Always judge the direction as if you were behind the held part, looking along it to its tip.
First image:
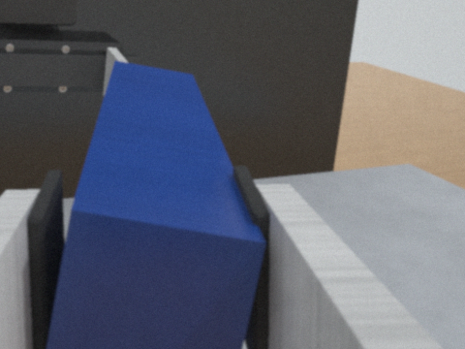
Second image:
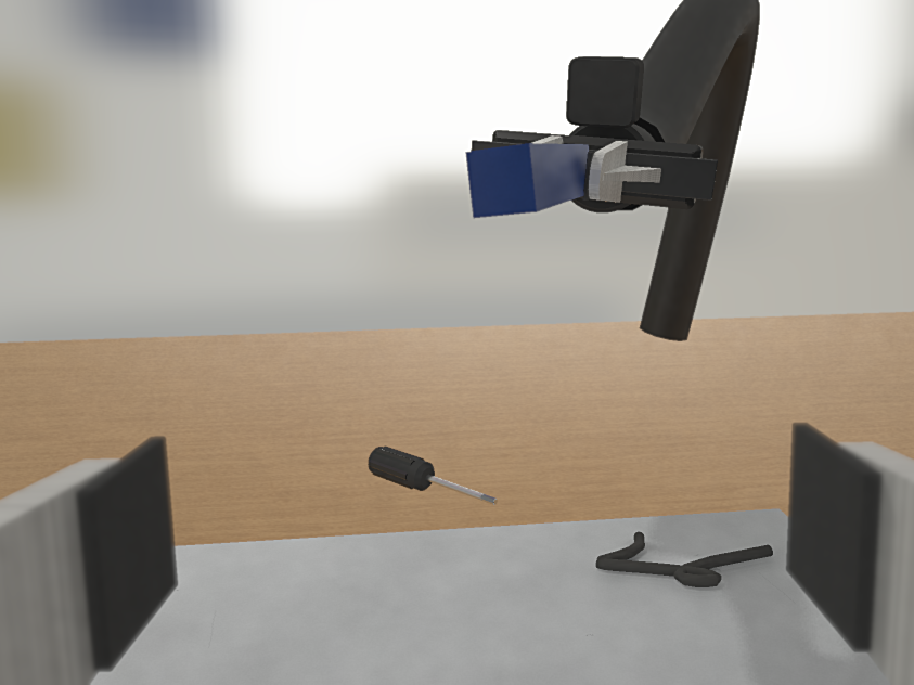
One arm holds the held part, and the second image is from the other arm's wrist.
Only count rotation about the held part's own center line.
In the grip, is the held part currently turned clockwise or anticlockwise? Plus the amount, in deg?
11.6° clockwise
